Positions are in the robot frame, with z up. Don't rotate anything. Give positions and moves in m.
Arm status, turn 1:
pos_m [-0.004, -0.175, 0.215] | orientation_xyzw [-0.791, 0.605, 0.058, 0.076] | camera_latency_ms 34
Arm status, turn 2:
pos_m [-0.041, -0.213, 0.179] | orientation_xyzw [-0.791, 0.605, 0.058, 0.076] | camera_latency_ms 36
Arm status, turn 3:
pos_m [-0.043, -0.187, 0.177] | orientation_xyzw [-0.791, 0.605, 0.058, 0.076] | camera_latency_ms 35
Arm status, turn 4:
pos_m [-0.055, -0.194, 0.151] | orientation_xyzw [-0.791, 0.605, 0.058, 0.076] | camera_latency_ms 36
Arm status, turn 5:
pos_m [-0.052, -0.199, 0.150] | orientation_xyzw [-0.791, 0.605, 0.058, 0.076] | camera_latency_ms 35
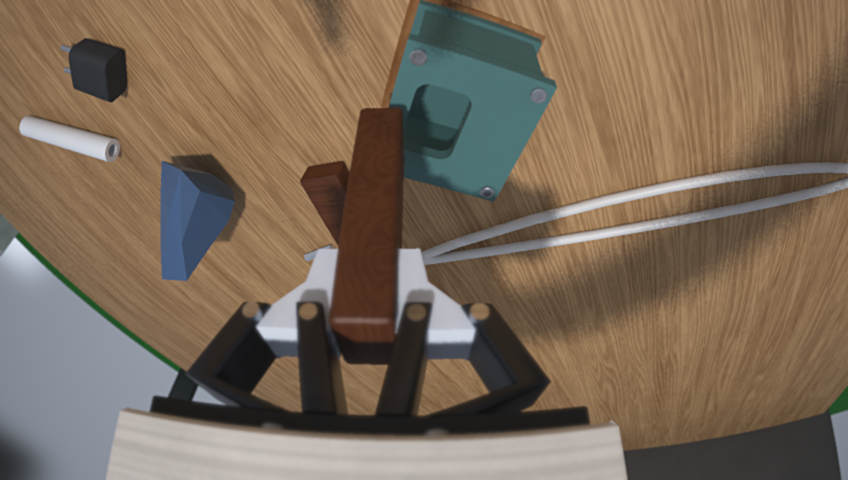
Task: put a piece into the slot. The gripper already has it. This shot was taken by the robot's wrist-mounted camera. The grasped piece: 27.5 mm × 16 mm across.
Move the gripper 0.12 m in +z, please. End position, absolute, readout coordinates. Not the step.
[-0.052, -0.199, 0.270]
